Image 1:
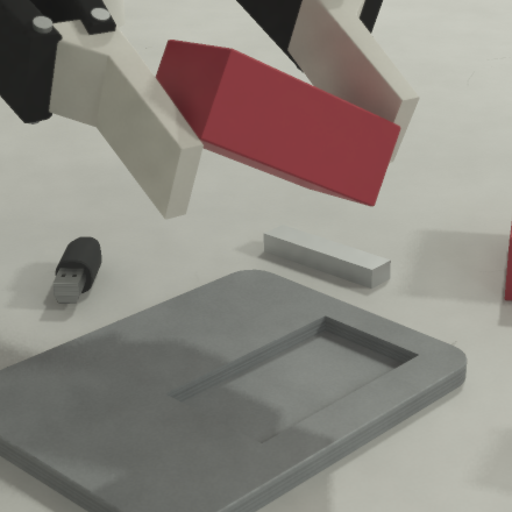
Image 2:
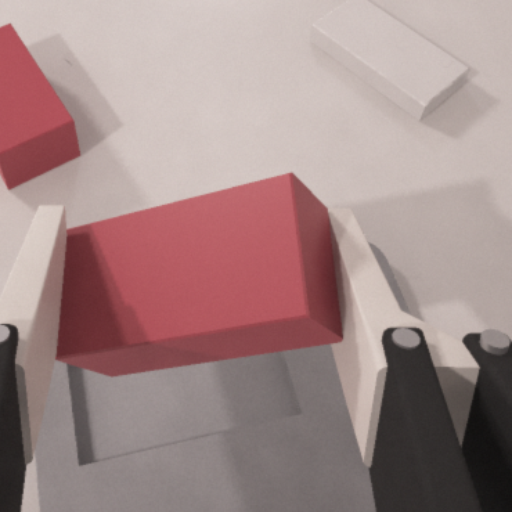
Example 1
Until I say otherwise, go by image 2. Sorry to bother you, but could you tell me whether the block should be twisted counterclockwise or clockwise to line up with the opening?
Counterclockwise
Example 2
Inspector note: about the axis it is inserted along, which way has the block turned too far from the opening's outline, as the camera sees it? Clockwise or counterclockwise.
clockwise
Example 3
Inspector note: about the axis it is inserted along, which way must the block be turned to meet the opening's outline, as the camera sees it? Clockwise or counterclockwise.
counterclockwise
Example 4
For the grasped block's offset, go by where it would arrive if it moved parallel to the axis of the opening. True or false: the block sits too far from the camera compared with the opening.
False
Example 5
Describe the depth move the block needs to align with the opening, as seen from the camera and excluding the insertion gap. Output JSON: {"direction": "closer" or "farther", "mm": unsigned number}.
{"direction": "farther", "mm": 2.6}
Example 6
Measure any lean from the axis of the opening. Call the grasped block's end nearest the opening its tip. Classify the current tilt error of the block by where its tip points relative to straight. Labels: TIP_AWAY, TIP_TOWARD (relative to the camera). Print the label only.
TIP_AWAY
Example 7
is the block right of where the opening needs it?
yes
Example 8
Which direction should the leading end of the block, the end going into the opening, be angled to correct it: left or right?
left
